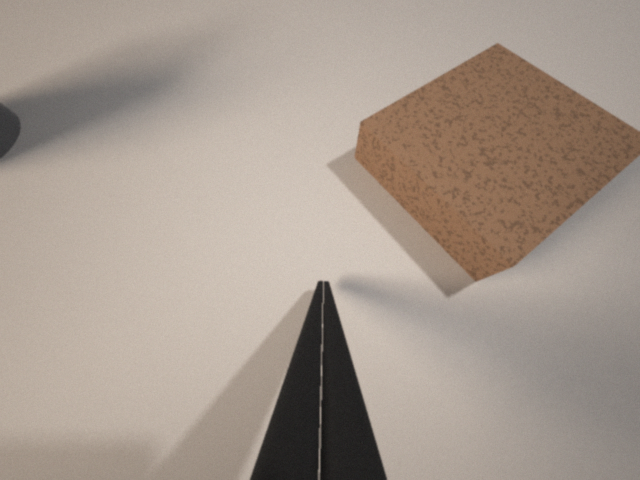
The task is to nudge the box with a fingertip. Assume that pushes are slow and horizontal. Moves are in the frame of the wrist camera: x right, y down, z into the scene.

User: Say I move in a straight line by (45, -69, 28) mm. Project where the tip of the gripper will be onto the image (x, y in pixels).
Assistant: (406, 149)

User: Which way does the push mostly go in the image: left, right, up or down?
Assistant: up

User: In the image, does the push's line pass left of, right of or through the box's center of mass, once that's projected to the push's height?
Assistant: Left of it

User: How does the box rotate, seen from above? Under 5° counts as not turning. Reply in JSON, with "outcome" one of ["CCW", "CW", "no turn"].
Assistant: {"outcome": "CW"}
